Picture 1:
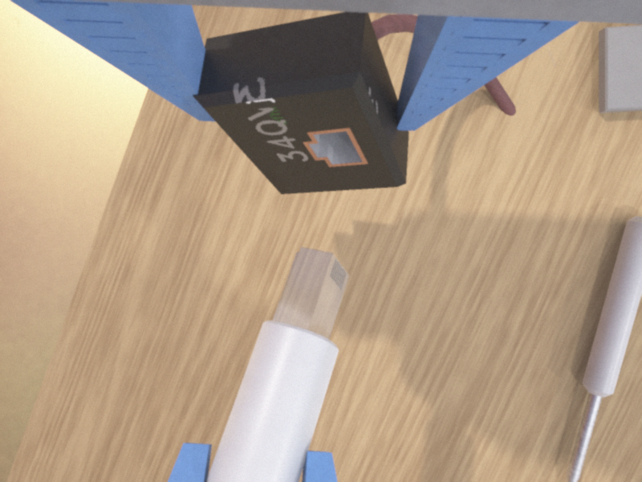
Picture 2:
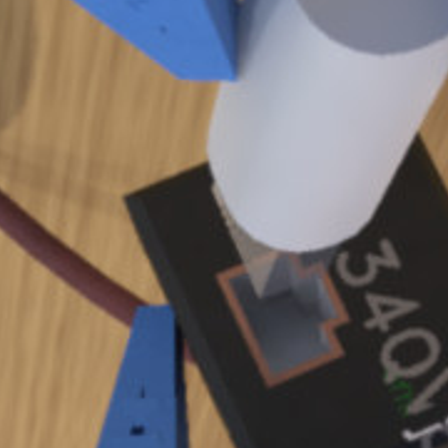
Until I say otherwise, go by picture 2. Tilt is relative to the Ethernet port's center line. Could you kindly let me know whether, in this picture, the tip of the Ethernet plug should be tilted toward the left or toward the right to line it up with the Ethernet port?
The tip should be tilted toward the right.
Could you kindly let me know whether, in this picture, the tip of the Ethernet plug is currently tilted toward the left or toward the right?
The tip is tilted toward the left.
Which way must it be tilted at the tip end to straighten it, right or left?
right
